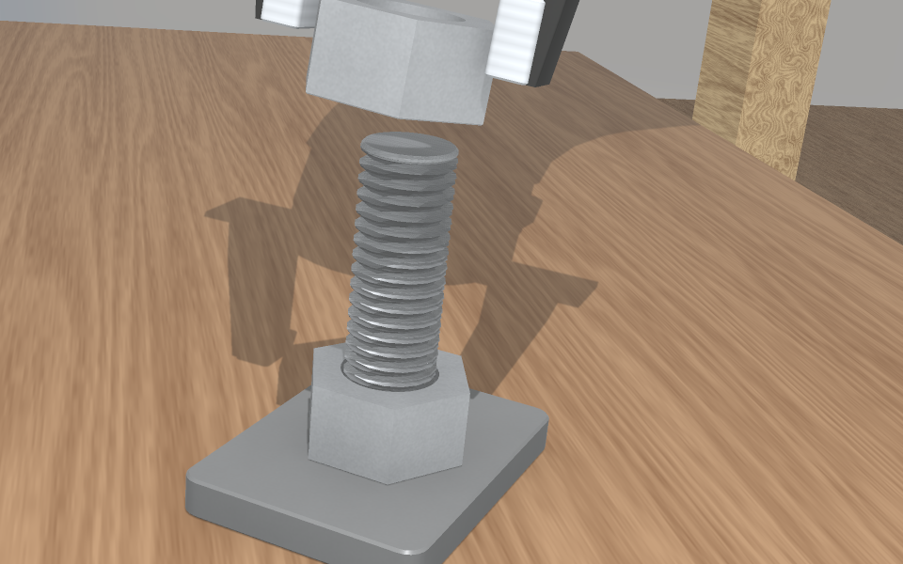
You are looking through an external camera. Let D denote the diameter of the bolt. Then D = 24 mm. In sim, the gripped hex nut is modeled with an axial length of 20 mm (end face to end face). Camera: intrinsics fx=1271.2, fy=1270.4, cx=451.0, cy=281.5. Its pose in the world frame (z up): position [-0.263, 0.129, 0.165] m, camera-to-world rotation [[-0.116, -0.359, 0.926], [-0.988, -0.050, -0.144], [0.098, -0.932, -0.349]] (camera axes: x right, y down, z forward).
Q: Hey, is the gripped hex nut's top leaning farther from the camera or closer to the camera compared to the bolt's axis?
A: Farther

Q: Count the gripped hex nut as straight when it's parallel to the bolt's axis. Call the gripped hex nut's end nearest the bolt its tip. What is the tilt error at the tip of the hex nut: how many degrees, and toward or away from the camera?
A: 4° toward the camera

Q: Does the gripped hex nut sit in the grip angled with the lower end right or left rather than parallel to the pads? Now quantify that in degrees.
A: 0°

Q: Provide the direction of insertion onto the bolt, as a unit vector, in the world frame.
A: [0.00, 0.00, -1.00]

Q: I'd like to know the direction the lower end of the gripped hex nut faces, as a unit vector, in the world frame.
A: [-0.06, 0.11, -0.99]

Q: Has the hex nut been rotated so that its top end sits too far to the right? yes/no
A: yes

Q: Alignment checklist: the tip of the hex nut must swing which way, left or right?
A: right

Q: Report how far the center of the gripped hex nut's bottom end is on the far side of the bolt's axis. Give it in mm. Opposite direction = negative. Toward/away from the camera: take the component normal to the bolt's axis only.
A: -14.7

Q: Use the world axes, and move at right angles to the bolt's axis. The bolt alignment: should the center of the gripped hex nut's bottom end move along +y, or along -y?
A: -y

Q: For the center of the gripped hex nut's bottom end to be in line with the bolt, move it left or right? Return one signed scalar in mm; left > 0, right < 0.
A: -5.0

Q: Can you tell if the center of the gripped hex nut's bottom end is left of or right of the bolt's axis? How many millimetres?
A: Left, 5.0 mm

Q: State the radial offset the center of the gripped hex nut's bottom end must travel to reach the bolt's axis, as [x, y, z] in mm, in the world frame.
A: [14.1, -6.4, 0.0]

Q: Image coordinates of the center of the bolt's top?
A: (410, 143)

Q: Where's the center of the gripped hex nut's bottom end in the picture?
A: (392, 101)

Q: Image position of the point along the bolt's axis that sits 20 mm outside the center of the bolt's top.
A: (417, 59)

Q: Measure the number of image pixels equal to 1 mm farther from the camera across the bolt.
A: 1.1

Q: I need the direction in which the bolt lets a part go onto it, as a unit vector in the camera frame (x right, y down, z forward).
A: [-0.10, 0.93, 0.35]

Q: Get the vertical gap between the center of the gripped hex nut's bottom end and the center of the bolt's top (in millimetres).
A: 13.0 mm

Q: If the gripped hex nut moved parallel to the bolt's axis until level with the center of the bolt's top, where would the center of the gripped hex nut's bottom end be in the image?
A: (387, 157)

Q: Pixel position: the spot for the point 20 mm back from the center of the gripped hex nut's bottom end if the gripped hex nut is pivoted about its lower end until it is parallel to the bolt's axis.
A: (399, 10)
